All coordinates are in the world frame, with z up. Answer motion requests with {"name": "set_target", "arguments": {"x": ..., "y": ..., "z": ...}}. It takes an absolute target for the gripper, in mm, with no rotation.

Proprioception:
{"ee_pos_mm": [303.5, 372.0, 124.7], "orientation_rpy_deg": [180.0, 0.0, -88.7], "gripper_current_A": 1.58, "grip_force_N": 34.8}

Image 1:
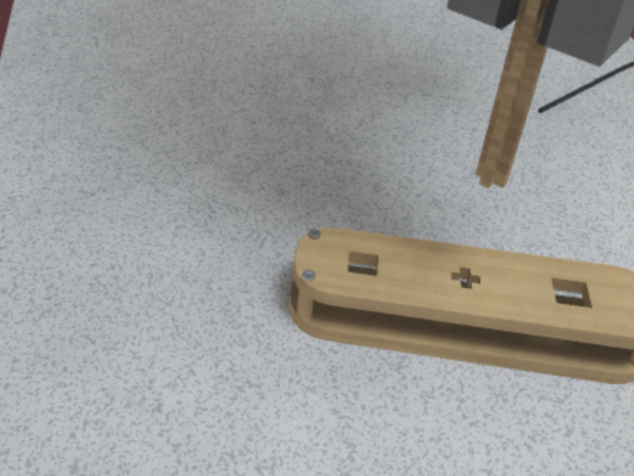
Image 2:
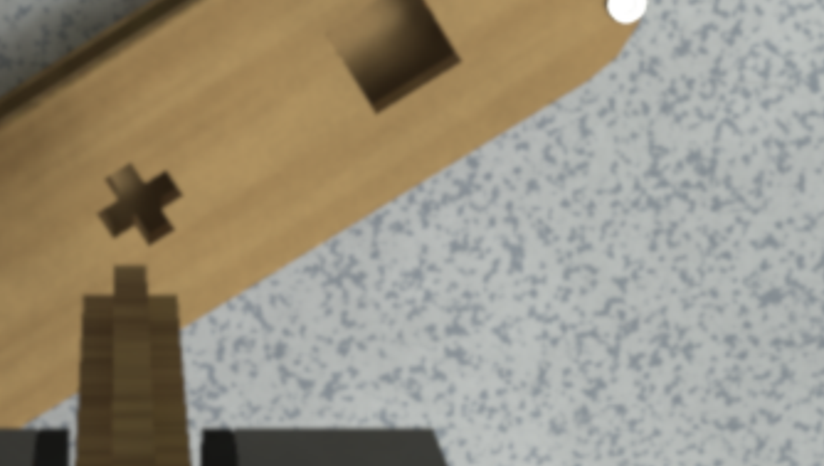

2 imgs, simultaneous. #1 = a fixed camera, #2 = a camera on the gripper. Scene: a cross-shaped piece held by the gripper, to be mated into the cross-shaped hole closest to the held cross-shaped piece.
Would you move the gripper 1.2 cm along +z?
{"name": "set_target", "arguments": {"x": 303.5, "y": 372.0, "z": 136.7}}
